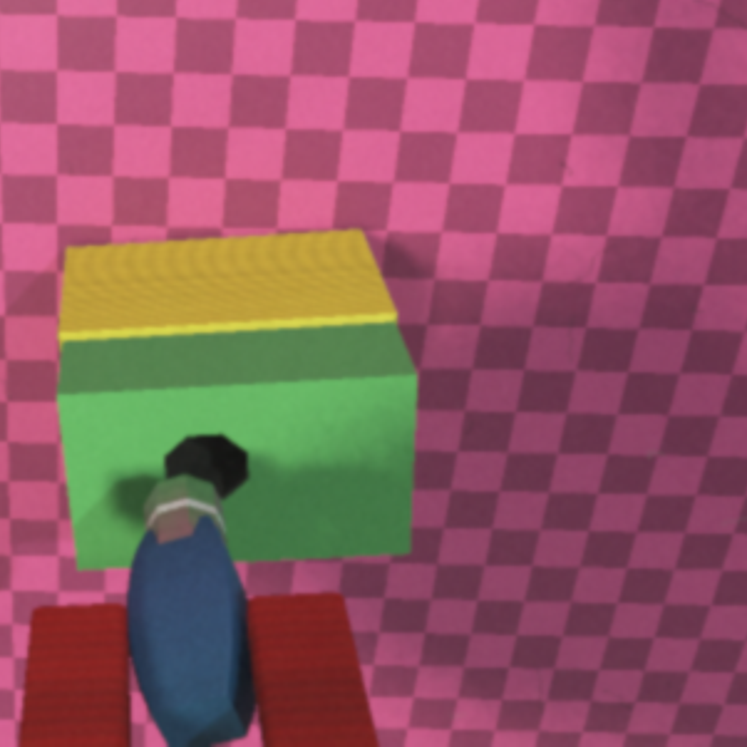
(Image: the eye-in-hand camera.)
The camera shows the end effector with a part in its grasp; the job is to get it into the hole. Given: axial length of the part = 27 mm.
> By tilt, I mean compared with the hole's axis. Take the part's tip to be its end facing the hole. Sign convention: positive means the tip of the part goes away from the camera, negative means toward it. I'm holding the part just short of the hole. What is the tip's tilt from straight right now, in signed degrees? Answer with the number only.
-2
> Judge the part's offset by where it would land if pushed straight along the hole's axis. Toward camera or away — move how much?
1 mm away from the camera.
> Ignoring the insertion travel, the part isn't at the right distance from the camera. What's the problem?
It's too close to the camera.
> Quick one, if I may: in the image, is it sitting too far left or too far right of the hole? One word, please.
left
